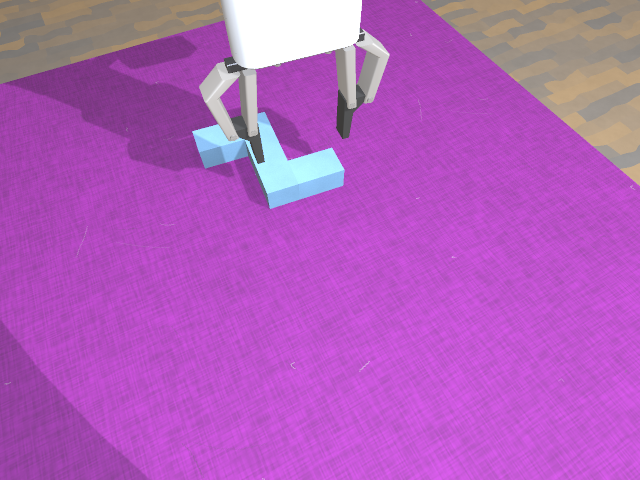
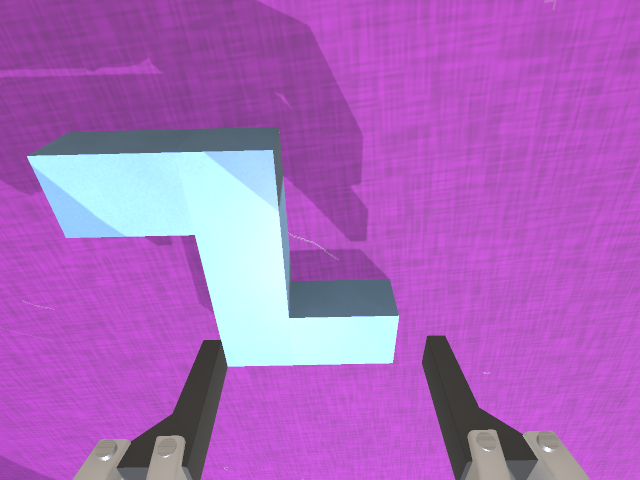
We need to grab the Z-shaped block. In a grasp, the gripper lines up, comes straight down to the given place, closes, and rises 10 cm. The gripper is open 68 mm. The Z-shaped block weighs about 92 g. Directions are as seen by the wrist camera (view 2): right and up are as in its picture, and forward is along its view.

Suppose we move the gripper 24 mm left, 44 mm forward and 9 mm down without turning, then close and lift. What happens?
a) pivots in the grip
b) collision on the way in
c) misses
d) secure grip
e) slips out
b
